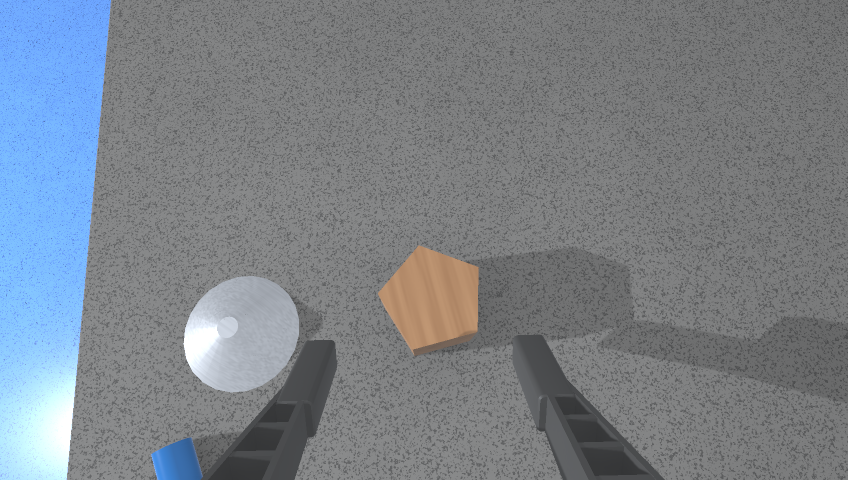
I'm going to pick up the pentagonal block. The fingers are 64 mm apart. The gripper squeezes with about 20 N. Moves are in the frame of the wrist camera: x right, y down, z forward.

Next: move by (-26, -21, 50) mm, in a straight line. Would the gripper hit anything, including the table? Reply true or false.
true

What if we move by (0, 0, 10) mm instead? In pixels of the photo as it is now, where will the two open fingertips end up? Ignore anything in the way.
(341, 347) and (507, 343)

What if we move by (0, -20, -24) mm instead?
(321, 310) and (527, 305)

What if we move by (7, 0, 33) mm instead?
(366, 334) and (512, 331)

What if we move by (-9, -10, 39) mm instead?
(333, 310) and (474, 306)

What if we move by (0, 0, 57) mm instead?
(359, 324) and (489, 321)

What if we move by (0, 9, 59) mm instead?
(359, 342) and (488, 339)
